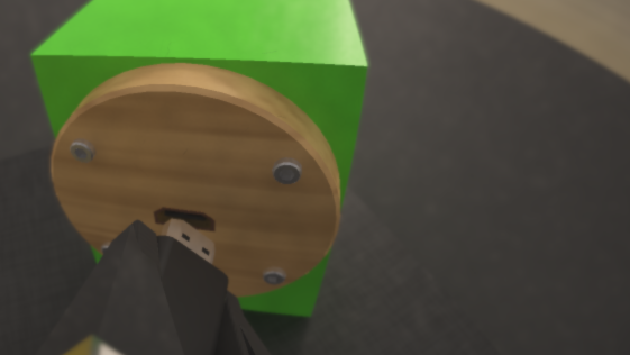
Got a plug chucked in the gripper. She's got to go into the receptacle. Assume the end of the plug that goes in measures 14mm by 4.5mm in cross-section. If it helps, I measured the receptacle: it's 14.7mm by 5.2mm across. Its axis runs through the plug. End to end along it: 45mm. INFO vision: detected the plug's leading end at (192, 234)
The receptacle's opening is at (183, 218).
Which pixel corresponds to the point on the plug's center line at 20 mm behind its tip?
(174, 304)

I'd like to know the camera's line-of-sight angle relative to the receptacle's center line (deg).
51°

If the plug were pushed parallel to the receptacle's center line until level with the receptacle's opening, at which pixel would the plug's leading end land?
(202, 204)

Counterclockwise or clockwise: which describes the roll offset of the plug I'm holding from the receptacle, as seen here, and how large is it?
Clockwise, 44°.

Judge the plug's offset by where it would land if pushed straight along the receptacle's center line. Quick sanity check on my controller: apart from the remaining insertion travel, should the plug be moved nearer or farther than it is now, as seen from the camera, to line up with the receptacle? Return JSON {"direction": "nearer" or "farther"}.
{"direction": "farther"}

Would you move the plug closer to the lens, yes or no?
No

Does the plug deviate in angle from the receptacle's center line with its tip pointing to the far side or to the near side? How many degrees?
Far side, 3°

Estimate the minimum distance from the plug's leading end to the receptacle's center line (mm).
8 mm
